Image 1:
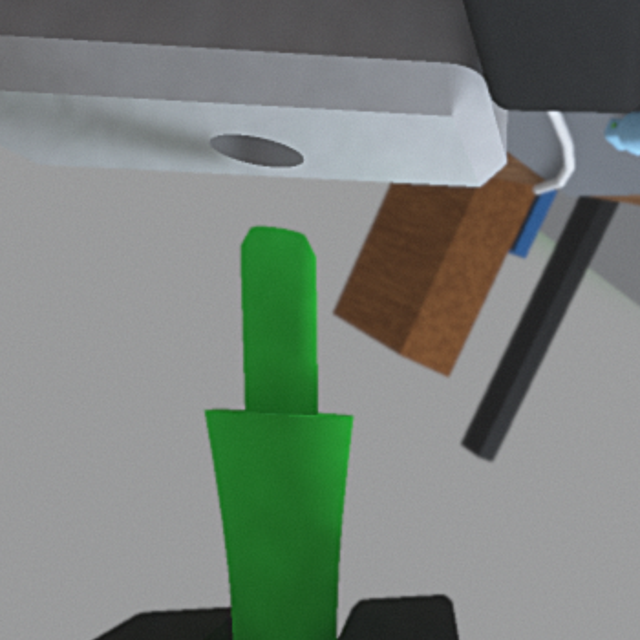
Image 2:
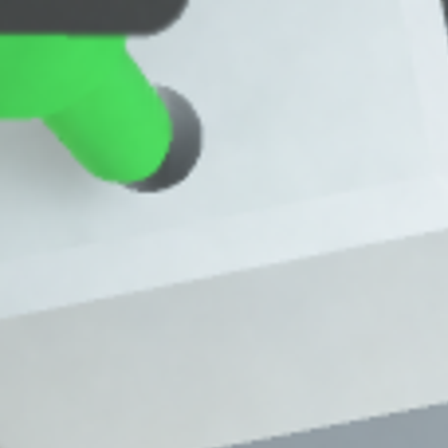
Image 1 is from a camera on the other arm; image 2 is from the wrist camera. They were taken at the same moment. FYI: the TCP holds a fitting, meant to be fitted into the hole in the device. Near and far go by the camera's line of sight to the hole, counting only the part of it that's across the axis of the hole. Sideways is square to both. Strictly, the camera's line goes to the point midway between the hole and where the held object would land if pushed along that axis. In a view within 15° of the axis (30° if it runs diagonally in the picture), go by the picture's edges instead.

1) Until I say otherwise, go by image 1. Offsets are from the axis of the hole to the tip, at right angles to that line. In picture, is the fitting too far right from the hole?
Yes
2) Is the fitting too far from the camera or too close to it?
Too far from the camera, by 2.4 mm.
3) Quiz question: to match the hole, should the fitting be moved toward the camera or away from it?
Toward it
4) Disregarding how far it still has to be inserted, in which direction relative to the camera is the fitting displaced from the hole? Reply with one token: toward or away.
away
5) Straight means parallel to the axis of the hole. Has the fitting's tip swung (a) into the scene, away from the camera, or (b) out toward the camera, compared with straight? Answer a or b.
b
